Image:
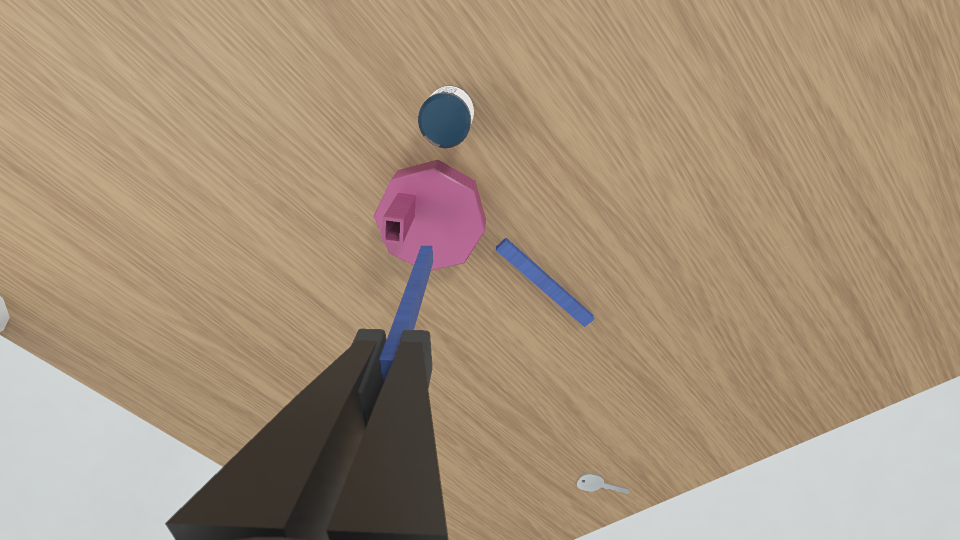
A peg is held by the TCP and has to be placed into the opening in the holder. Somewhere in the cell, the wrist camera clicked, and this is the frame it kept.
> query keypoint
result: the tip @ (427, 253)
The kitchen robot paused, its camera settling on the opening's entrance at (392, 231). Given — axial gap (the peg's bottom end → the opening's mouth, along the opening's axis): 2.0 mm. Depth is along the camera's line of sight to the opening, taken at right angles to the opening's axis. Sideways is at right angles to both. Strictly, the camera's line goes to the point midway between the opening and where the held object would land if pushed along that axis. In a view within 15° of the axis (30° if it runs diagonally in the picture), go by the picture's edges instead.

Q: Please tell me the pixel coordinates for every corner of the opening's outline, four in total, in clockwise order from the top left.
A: (385, 220), (400, 222), (399, 241), (385, 239)

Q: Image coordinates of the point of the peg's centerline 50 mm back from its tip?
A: (410, 307)

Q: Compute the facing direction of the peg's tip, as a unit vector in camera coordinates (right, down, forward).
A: [0.04, -0.49, 0.87]

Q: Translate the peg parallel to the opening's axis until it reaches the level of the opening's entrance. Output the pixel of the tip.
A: (427, 251)

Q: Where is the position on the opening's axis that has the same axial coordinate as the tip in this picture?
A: (391, 232)

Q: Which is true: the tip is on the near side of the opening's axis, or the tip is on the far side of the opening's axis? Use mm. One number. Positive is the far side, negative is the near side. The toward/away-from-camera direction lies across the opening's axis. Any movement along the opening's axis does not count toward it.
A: 3.4

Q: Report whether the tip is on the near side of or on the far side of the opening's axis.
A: far side

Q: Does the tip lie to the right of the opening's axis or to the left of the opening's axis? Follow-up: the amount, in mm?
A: right, 20.9 mm

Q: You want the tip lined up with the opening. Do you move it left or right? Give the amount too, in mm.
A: left, 20.9 mm

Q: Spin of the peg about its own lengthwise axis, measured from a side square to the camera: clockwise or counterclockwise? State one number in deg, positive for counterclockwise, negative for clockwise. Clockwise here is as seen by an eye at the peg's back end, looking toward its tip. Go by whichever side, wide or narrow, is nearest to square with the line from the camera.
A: 19
